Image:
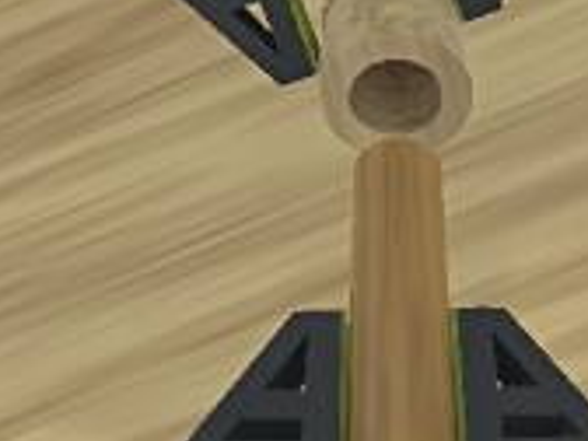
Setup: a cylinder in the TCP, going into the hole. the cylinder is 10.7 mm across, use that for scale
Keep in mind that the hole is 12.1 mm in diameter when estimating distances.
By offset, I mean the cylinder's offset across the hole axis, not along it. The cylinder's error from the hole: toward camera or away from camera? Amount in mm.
Away from camera, 3 mm.
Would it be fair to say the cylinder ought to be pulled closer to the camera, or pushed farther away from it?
pulled
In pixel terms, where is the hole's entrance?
(395, 97)
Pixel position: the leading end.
(397, 172)
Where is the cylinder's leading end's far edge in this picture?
(398, 206)
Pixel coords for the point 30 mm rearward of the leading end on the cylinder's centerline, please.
(400, 361)
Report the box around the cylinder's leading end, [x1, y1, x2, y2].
[354, 138, 441, 206]
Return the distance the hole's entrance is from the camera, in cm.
18.2 cm
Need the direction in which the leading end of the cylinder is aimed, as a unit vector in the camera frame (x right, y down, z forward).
[0.01, -0.50, 0.86]
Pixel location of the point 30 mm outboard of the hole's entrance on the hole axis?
(400, 264)
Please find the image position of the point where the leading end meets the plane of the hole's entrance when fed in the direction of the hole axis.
(396, 116)
